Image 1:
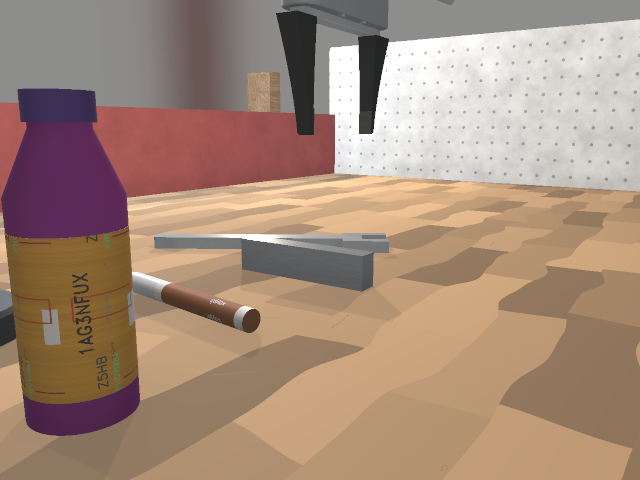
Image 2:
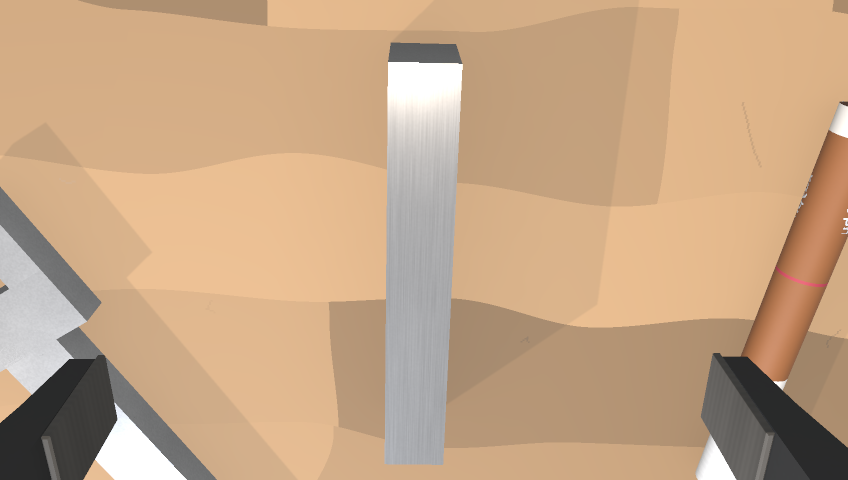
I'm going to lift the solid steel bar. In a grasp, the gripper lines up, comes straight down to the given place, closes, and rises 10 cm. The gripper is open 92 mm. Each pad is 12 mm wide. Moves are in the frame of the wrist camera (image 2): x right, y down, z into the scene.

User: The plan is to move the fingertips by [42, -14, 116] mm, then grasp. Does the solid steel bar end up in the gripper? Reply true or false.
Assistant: false
